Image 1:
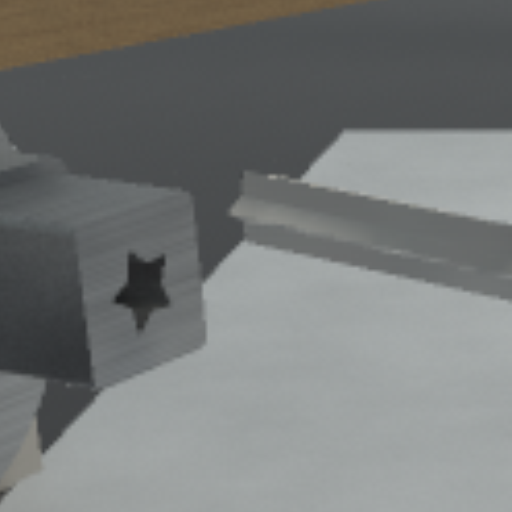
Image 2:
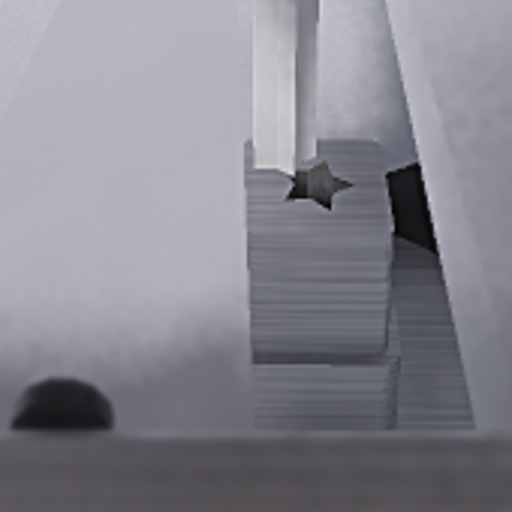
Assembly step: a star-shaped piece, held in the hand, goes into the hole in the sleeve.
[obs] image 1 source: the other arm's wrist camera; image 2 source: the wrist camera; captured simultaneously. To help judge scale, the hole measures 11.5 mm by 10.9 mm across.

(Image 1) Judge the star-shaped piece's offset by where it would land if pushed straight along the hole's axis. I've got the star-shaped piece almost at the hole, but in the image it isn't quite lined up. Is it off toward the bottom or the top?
top
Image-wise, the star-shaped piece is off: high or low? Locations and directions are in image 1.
High
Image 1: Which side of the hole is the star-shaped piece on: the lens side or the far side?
the far side
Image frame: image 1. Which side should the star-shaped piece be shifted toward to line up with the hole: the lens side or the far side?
the lens side
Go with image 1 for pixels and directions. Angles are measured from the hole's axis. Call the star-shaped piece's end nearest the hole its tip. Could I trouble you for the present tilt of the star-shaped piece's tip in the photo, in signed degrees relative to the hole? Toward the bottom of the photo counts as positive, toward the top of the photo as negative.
-3°
